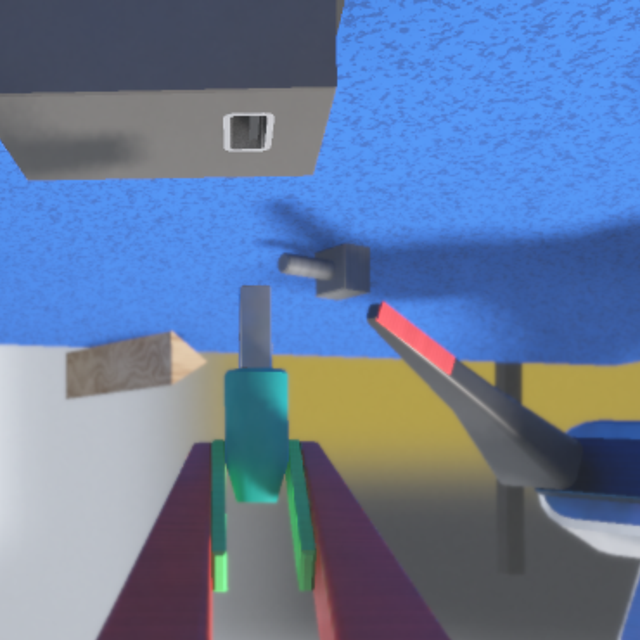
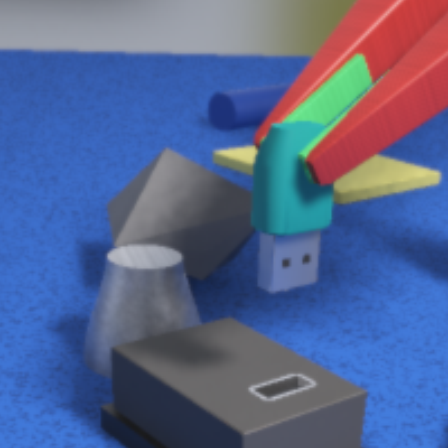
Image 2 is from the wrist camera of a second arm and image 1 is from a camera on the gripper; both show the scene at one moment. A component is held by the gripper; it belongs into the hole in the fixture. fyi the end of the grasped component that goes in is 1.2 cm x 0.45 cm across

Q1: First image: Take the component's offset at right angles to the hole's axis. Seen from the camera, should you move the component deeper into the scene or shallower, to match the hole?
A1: Shallower

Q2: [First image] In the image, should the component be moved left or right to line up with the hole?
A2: Left
